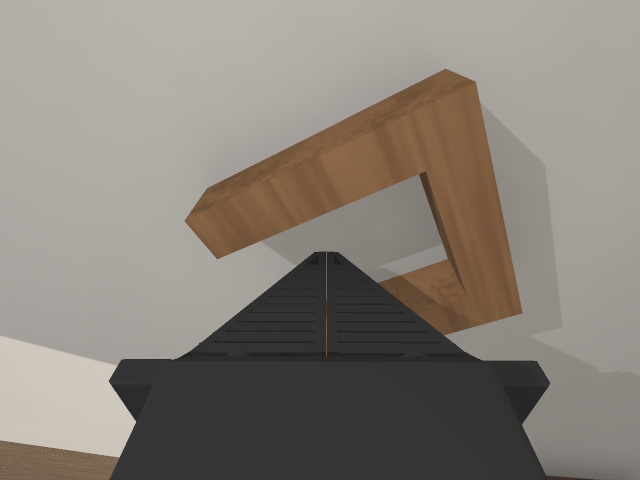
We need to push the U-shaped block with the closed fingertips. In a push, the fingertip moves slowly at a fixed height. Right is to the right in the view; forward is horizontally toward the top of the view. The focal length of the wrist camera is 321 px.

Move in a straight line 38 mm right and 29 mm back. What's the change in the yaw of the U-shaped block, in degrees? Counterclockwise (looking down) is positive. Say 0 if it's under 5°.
17

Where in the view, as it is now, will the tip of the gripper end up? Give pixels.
[419, 322]

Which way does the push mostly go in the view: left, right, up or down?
right
